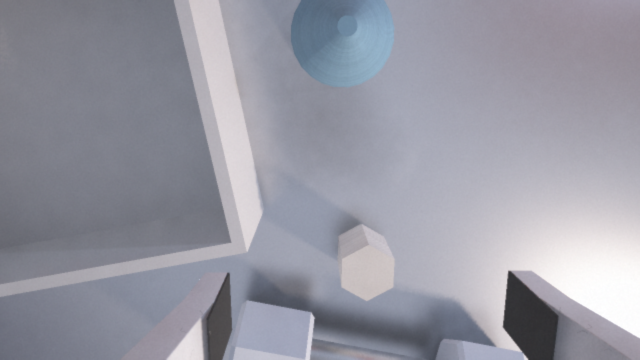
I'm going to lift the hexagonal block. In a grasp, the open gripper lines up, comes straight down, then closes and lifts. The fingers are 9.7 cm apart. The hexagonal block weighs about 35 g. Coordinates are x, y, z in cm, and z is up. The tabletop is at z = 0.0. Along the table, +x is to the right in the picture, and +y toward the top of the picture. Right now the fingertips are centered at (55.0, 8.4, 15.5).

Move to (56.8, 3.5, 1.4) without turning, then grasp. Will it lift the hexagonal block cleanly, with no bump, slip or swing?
Yes

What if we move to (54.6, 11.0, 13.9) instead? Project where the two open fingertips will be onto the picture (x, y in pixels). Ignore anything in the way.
(224, 216) and (480, 215)

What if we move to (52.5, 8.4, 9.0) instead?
(204, 238) and (398, 237)

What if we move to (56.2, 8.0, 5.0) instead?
(283, 221) and (447, 220)

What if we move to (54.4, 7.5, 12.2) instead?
(230, 281) and (454, 280)
